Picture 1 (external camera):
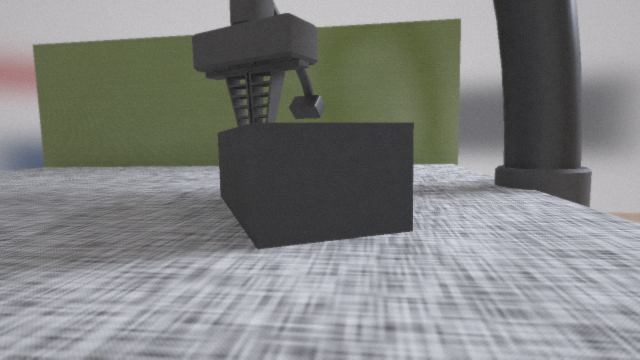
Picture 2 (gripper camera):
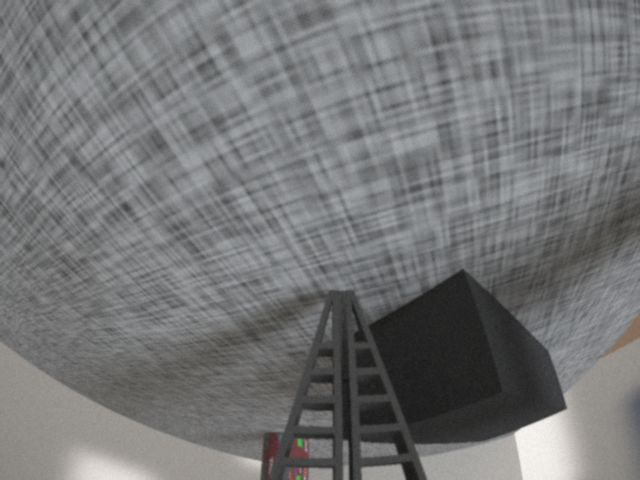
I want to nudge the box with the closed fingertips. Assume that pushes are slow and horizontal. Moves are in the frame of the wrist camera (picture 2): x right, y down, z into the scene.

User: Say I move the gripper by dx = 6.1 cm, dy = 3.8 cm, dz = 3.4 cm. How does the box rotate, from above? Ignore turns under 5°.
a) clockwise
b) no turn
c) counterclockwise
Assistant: b
